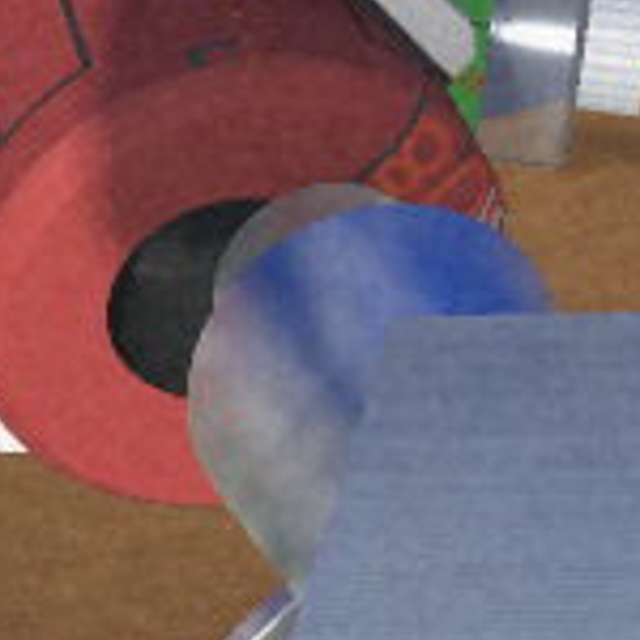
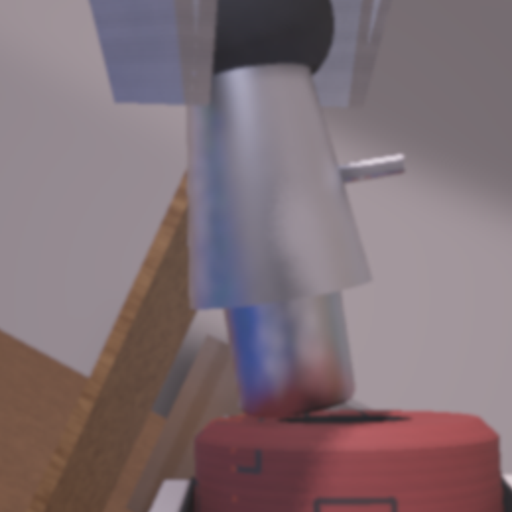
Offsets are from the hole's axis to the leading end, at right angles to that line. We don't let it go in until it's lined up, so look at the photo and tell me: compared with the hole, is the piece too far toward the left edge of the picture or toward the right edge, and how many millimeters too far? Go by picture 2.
Toward the left edge, 6 mm
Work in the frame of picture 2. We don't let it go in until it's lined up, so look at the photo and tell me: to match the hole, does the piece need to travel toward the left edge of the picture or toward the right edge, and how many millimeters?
Toward the right edge, 6 mm
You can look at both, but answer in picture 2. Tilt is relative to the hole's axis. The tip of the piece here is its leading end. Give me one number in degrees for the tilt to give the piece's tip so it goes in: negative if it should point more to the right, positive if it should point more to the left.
+6.8°
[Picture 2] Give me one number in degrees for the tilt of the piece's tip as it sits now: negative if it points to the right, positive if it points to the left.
-6.8°
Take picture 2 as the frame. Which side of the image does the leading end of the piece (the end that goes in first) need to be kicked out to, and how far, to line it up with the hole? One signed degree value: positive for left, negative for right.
6.8°
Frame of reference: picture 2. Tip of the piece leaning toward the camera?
No
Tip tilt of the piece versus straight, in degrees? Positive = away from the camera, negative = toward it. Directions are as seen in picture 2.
+10.3°
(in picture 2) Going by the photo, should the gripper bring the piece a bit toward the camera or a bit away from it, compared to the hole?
A bit toward the camera, 2 mm.
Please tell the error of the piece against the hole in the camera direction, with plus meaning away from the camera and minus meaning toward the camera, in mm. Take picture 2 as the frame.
+2 mm
